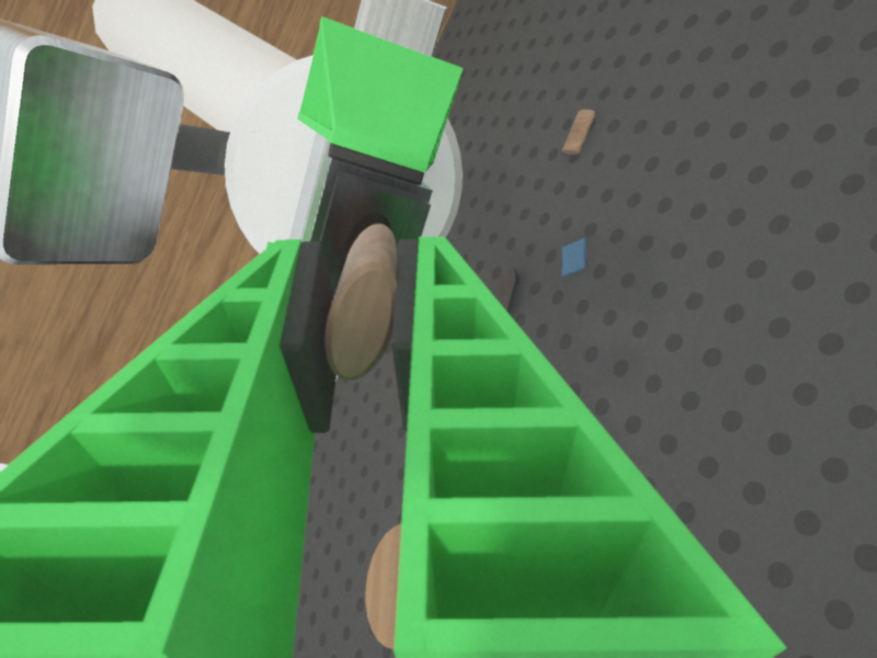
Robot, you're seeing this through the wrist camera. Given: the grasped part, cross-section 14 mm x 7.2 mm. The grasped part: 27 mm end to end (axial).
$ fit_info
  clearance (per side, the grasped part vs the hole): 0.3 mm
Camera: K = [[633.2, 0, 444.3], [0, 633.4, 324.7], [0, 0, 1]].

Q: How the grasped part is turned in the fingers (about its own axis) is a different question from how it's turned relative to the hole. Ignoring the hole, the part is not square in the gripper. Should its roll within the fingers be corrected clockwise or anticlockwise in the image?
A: Anticlockwise
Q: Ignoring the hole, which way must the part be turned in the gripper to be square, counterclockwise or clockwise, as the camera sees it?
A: It must be turned counterclockwise in the gripper.
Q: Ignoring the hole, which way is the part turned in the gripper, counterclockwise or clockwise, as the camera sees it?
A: It's turned clockwise in the gripper.
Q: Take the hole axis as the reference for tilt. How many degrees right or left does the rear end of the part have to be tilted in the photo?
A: 5° right.
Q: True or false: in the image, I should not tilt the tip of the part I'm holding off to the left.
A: False
